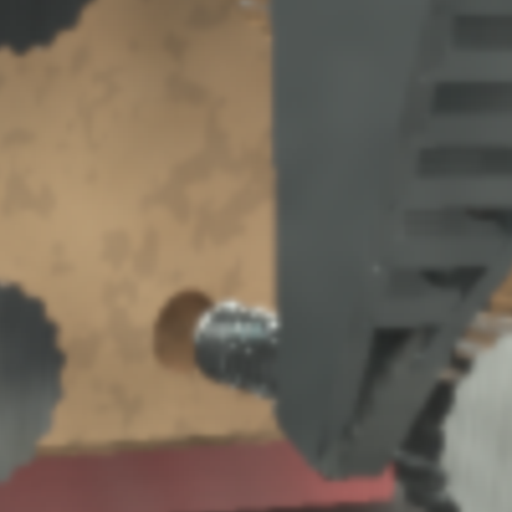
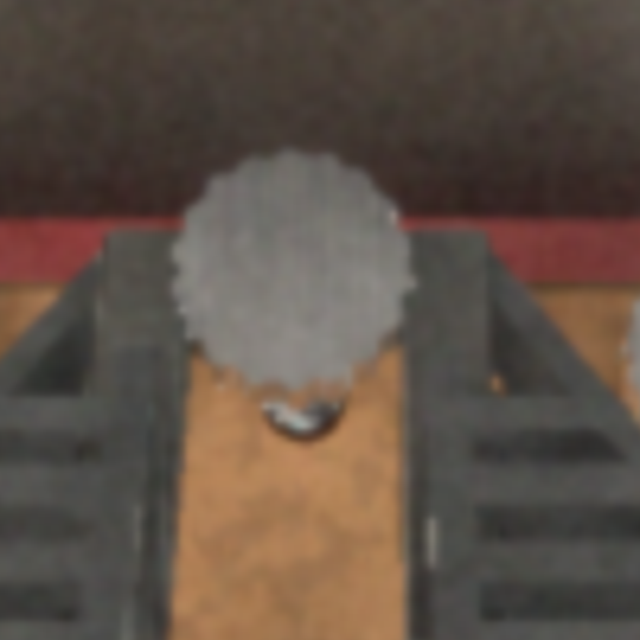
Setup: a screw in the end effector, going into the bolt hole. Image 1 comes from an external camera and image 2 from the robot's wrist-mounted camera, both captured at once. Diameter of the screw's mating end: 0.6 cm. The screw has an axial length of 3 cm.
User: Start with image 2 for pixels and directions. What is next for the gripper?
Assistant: It's lined up and straight, so slide it straight in.
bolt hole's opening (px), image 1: (185, 331)
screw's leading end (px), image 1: (222, 341)
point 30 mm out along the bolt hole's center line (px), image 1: (478, 420)
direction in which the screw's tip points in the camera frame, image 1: [-0.61, -0.25, 0.75]
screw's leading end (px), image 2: (303, 387)
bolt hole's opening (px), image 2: (304, 399)
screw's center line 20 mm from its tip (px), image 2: (295, 311)
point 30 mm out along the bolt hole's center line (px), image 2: (293, 283)
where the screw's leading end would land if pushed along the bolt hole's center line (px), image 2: (304, 400)
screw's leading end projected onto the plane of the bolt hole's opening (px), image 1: (185, 330)

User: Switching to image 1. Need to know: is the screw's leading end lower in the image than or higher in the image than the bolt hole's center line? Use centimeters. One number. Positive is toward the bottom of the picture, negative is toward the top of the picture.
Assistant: -0.01
